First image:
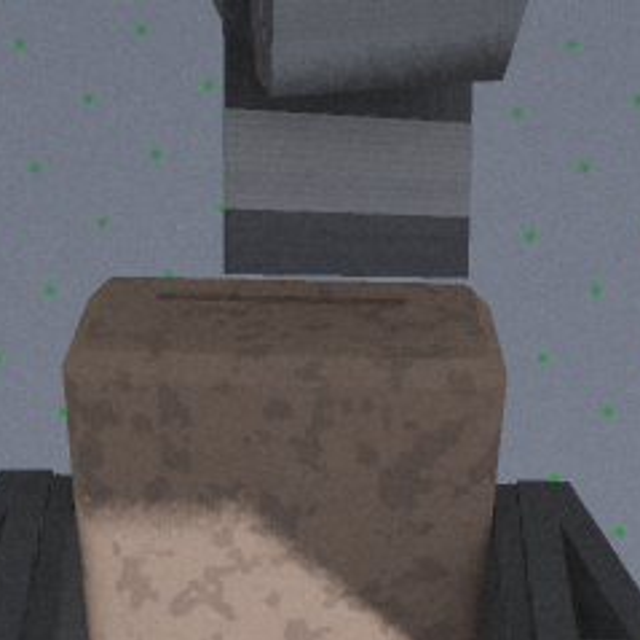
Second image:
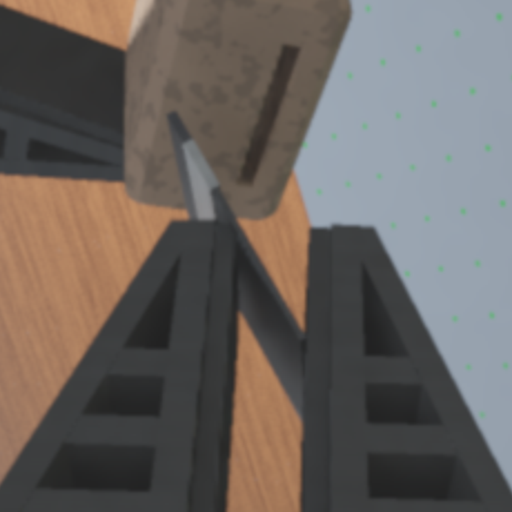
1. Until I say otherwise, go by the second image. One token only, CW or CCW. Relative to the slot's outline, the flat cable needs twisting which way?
CW

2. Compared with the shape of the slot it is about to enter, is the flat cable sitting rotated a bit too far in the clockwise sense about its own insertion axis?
No

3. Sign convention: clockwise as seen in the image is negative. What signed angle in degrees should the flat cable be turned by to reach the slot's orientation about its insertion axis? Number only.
-21

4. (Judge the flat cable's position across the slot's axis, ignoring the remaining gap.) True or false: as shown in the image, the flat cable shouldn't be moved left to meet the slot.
True

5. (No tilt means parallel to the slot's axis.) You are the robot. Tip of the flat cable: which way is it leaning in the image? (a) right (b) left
b

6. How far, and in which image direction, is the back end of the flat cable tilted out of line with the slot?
21° to the right

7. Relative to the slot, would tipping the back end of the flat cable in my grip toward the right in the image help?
No

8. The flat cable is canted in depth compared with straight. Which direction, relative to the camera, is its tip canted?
Toward the camera

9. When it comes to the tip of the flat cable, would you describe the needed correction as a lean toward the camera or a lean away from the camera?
Away

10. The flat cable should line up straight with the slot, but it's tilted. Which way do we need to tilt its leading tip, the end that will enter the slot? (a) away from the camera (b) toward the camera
a

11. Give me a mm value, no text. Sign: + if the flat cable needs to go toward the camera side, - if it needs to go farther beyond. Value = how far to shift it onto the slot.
2.2

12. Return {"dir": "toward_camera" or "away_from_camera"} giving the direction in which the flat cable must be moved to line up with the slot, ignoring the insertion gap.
{"dir": "toward_camera"}

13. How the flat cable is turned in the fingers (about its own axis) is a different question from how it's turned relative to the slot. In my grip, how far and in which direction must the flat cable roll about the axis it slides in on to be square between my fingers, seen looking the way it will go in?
4° clockwise

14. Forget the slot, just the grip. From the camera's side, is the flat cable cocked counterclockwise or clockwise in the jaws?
counterclockwise

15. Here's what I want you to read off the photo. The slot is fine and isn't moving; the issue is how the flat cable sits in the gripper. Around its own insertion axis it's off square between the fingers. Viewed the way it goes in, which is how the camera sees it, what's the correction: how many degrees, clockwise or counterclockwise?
4 degrees clockwise
